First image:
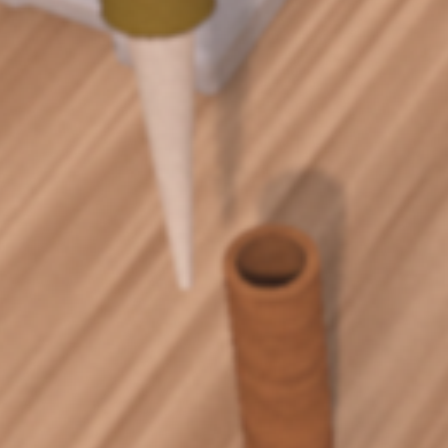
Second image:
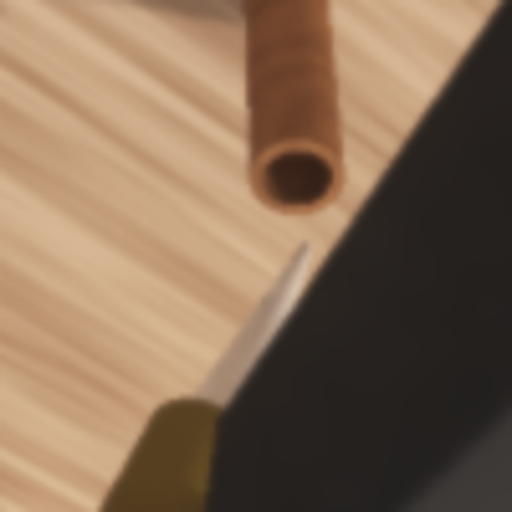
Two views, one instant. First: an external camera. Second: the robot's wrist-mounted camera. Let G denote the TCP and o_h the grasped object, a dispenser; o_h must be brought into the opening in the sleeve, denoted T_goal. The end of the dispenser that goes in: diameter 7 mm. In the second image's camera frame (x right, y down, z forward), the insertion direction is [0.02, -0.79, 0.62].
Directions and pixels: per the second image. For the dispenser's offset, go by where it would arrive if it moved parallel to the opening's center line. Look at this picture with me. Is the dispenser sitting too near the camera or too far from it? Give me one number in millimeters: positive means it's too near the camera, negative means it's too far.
-9.3 mm
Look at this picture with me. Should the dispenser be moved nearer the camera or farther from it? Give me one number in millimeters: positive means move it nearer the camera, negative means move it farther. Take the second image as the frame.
+9.3 mm
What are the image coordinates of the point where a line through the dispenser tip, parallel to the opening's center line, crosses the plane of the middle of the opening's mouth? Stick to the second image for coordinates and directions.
(306, 244)
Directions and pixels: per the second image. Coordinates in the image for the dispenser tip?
(306, 247)
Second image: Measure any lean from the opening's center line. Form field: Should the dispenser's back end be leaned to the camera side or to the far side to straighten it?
The back end should be leaned 5° to the far side.
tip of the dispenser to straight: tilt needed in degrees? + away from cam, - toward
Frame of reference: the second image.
-5°
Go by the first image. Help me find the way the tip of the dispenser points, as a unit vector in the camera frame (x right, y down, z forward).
[-0.01, 0.89, 0.45]
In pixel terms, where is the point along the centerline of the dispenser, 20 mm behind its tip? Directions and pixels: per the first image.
(169, 123)
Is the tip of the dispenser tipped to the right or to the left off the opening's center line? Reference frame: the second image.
Right
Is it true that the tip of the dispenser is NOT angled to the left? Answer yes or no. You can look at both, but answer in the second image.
yes
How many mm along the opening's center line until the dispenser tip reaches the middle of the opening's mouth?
0.4 mm
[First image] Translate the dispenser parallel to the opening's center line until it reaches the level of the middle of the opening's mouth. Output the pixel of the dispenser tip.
(185, 288)
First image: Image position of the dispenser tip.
(185, 286)
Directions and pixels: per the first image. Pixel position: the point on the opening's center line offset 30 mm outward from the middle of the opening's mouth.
(252, 77)
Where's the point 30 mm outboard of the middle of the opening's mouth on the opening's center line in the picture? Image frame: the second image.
(307, 375)
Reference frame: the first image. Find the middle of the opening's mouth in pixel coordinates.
(270, 261)
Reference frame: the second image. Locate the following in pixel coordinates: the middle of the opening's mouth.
(297, 178)
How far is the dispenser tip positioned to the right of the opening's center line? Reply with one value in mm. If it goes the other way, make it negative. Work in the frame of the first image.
-9.1
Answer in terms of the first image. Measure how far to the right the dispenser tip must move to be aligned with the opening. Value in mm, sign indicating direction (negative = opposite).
9.1
